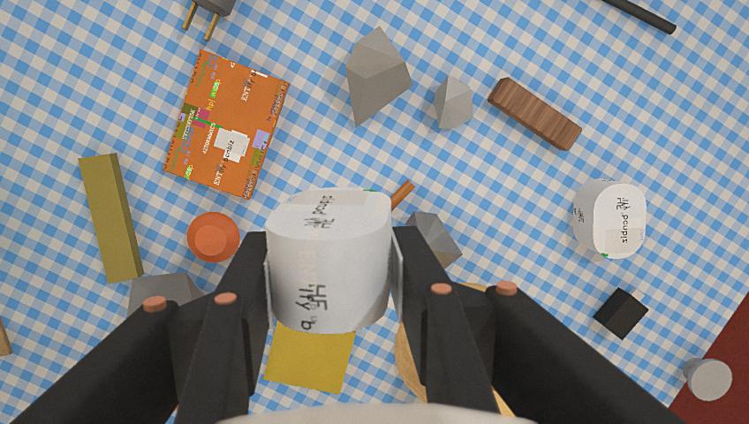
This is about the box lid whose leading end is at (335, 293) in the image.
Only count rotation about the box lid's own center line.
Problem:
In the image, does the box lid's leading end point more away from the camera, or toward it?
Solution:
Away
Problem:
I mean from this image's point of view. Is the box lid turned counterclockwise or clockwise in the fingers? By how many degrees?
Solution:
11.0° clockwise
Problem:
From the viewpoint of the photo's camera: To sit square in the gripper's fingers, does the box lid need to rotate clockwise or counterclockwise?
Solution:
Counterclockwise
